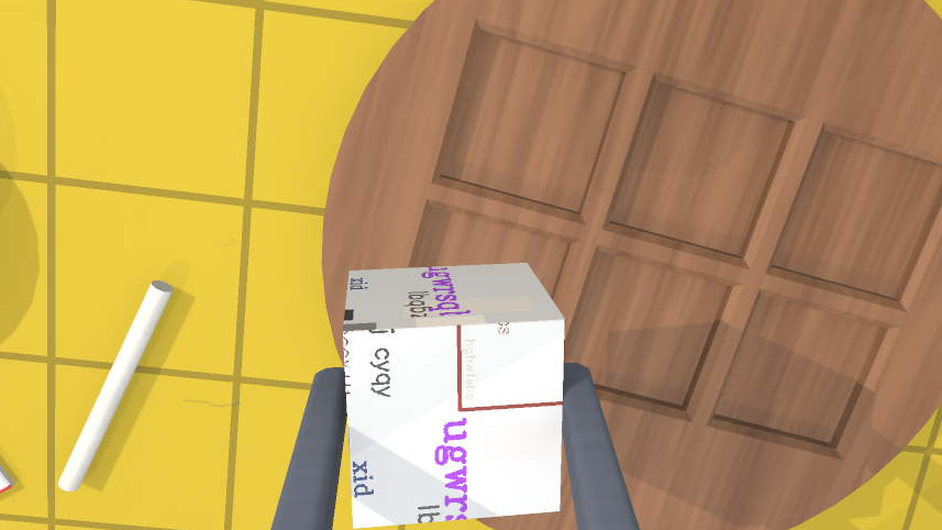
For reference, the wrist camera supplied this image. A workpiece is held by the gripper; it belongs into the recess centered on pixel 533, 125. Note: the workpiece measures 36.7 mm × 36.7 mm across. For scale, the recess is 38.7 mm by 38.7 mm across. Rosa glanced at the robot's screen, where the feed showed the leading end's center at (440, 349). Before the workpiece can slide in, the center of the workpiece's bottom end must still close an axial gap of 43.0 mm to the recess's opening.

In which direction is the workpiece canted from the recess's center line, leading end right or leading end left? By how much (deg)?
5.2° left

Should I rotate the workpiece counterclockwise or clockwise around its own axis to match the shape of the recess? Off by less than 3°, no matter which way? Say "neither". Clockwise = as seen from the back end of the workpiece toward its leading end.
clockwise

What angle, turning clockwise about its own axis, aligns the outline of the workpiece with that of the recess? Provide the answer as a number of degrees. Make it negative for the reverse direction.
16.3

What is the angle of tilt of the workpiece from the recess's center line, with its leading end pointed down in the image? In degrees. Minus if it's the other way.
-1.0

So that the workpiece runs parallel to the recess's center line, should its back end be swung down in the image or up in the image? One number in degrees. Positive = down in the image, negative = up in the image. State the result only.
-1.0

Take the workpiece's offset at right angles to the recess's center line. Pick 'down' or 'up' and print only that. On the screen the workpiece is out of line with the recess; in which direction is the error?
down

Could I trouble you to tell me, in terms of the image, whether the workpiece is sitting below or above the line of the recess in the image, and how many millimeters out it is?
Below, 42.7 mm

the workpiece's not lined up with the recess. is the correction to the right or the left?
to the right

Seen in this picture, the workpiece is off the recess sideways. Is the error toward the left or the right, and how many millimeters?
Toward the left, 23.8 mm

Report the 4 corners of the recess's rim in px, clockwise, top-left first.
(481, 29), (628, 72), (581, 216), (440, 177)

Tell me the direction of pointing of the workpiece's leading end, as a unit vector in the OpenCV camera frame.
[-0.12, -0.24, 0.96]

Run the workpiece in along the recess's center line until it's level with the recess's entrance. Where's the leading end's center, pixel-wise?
(441, 285)

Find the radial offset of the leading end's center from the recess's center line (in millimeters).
48.9
